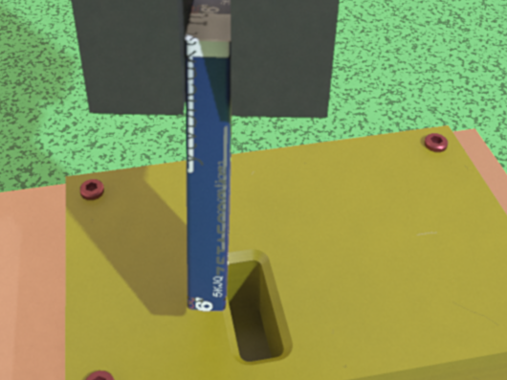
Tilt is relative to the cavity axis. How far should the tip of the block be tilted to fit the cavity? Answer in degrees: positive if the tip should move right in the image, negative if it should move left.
+1.6°

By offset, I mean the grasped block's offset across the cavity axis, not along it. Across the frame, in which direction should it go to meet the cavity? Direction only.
right

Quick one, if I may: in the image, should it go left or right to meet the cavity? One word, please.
right

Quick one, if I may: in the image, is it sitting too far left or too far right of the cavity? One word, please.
left

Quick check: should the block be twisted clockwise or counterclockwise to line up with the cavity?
counterclockwise

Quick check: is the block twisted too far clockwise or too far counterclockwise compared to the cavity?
clockwise

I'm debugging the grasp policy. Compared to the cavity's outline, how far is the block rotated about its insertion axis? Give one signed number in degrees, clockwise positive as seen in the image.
12.4°

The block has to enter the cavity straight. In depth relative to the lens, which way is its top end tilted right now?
Away from the lens

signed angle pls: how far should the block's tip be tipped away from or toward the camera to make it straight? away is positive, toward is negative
+10.6°

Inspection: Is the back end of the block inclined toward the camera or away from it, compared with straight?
The back end is inclined 10.6° away from the camera.
